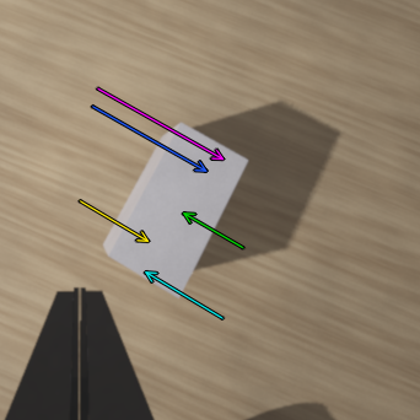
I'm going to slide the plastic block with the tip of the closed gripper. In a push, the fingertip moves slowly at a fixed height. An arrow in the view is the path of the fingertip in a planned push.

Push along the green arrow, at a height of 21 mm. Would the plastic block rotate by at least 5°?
No.
